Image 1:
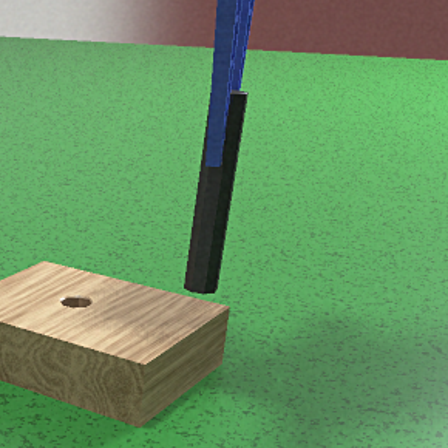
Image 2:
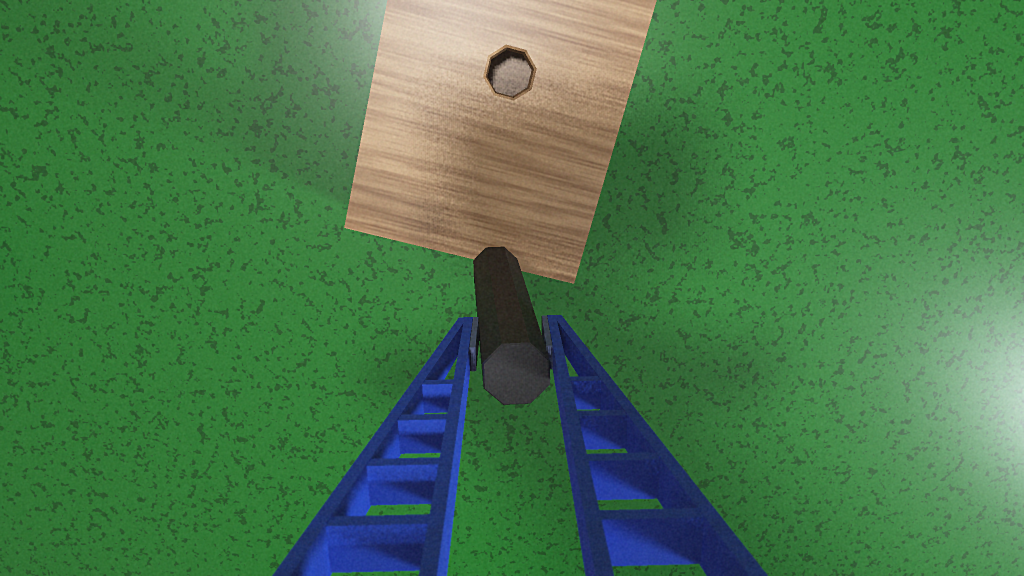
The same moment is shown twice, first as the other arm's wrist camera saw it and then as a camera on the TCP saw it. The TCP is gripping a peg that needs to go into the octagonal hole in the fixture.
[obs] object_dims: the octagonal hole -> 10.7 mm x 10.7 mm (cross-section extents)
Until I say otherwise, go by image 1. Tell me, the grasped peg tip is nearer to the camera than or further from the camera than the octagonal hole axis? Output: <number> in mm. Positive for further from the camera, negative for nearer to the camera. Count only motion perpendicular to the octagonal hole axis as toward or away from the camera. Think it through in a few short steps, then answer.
Leading end at (200, 289), octagonal hole at (76, 301)
Gap along the axis ≈ 12.2 mm
Pushed straight in, it lands at (196, 323)
Its miss has a component of 15.8 px nearer to the camera
Scale that way ≈ 1.08 px/mm
Offset = 15.8 / 1.08 = 14.6 mm
Answer: -14.6

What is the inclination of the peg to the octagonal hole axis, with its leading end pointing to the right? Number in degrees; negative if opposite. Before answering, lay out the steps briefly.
Leading end at (200, 289)
30 mm back along its center line: (214, 195)
If it were straight, that would be at (211, 196)
The difference has a component of 3.3 px to the right
At about 3.25 px/mm, that's 3.3 / 3.25 = 1.0 mm
Its top leans asin(1.0 / 30) = 2° that way, so its leading end points to the left
Answer: -2

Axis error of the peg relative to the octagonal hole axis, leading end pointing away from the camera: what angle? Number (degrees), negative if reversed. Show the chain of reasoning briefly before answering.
If it were straight, the peg would be seen about 70° from end-on
It's seen about 74° from end-on
Its top leans 74 - 70 = 4° further from the camera, so its leading end points nearer to the camera
Answer: -4

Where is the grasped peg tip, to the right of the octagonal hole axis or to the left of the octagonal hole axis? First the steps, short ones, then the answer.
Leading end at (200, 289), octagonal hole at (76, 301)
Gap along the axis ≈ 12.2 mm
Pushed straight in, it lands at (196, 323)
Its miss has a component of 121.5 px to the right
Scale that way ≈ 2.9 px/mm
Offset = 121.5 / 2.9 = 41.9 mm
Answer: Right
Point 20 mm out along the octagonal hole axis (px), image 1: (78, 246)
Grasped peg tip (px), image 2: (495, 268)
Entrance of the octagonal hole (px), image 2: (509, 72)
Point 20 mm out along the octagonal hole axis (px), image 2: (510, 72)
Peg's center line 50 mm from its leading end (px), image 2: (511, 350)
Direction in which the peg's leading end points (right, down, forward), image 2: [-0.08, -0.30, 0.95]
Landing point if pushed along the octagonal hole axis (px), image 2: (496, 255)

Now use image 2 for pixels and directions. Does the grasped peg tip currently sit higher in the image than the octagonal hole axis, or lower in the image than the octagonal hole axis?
Lower

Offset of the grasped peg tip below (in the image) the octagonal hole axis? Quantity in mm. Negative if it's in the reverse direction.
44.3

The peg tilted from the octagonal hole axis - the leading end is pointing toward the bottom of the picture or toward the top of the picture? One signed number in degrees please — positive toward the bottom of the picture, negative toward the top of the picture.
-1
